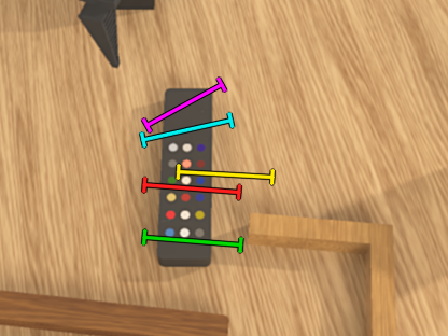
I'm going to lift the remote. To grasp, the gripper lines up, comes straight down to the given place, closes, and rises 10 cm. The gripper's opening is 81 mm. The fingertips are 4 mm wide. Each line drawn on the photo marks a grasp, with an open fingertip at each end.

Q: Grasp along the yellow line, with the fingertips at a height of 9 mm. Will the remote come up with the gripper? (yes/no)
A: no
